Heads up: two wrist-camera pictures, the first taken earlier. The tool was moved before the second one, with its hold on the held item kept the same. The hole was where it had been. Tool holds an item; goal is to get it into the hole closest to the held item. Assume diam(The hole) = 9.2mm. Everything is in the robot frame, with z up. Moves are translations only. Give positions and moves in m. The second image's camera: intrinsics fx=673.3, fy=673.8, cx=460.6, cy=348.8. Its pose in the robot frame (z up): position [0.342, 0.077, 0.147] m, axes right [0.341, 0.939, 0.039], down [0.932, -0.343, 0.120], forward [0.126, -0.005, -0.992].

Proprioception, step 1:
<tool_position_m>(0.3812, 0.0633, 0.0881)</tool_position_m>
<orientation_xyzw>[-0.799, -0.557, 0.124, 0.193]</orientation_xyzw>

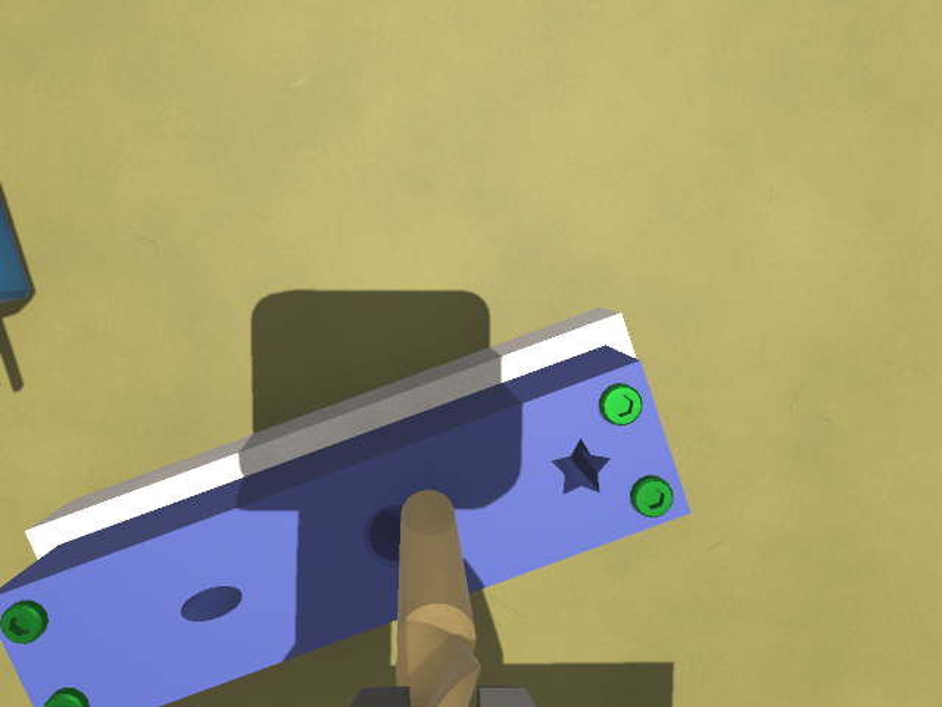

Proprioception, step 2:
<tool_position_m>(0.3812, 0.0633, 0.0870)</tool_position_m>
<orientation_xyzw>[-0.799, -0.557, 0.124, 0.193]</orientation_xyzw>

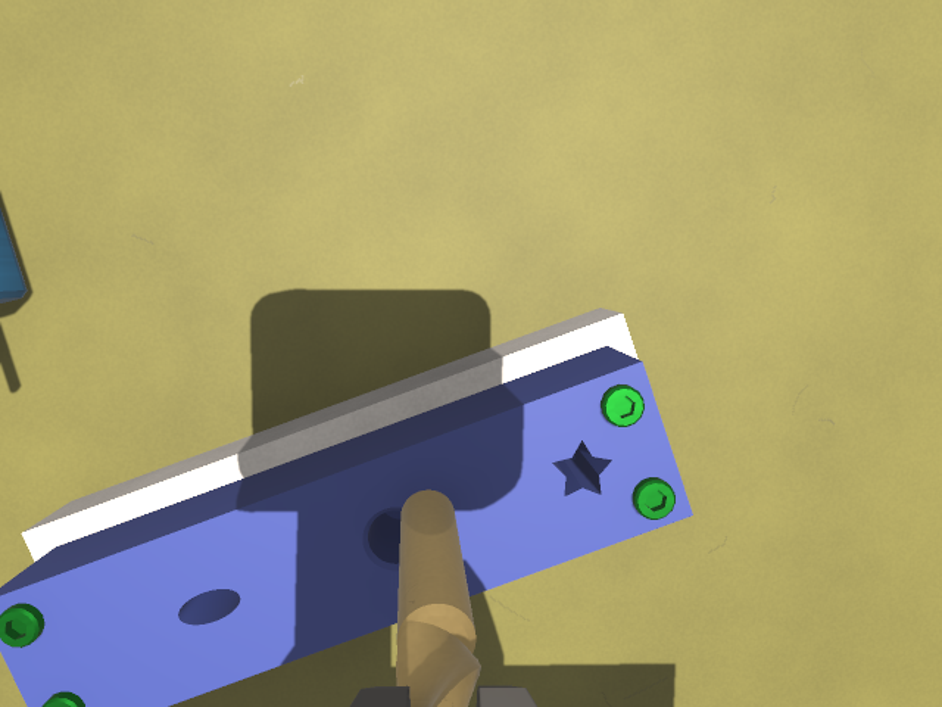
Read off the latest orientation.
[-0.799, -0.557, 0.124, 0.193]
